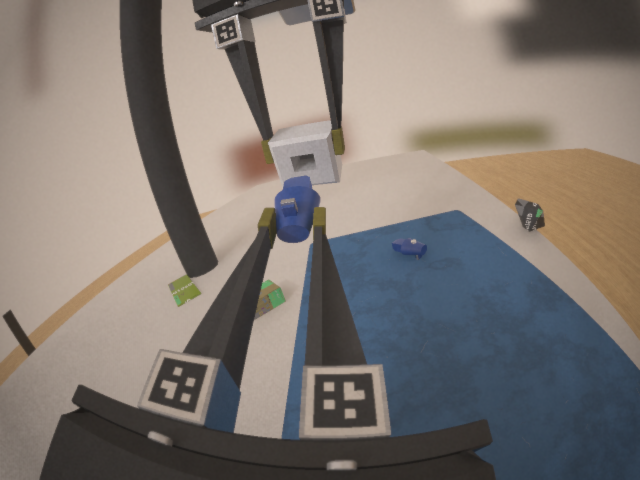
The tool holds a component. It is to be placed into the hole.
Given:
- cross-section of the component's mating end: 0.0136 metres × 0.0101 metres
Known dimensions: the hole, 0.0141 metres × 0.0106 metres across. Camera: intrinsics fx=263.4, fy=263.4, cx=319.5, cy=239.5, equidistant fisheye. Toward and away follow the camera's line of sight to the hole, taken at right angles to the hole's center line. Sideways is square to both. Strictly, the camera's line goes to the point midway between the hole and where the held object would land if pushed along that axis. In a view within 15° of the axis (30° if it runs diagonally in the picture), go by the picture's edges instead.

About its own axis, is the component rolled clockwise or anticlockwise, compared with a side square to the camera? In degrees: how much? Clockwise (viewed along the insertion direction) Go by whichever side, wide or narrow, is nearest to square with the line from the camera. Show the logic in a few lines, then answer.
Across its tip, its midline runs from (292, 182) to (307, 180)
Square to the camera, that would run from (292, 180) to (307, 182)
So it's rolled about 19° anticlockwise
=> anticlockwise, 19 degrees
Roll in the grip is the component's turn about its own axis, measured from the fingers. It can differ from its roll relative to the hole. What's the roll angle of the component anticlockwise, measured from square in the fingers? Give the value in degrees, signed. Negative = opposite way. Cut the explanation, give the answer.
9
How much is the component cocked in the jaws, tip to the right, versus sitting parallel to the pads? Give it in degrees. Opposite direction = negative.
0
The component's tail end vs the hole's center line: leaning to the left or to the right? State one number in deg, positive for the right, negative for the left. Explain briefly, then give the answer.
Tip at (299, 181)
30 mm back along its center line: (295, 217)
If it were straight, that would be at (287, 214)
The difference has a component of 8.0 px to the right
At about 2.16 px/mm, that's 8.0 / 2.16 = 3.7 mm
Its tail end leans asin(3.7 / 30) = 7° that way, so its tip points to the left
=> 7
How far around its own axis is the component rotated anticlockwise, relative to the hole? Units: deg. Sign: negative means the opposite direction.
-2
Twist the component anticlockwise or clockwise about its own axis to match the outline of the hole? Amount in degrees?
anticlockwise, 2 degrees
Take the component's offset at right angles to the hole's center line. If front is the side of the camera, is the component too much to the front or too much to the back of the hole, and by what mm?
Too much to the back, 2.9 mm.
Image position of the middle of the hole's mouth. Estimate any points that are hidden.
(303, 163)
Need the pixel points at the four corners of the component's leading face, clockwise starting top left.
(291, 177), (306, 175), (308, 184), (293, 186)
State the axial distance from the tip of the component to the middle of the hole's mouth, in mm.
15.6 mm
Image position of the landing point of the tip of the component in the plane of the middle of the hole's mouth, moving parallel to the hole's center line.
(304, 168)
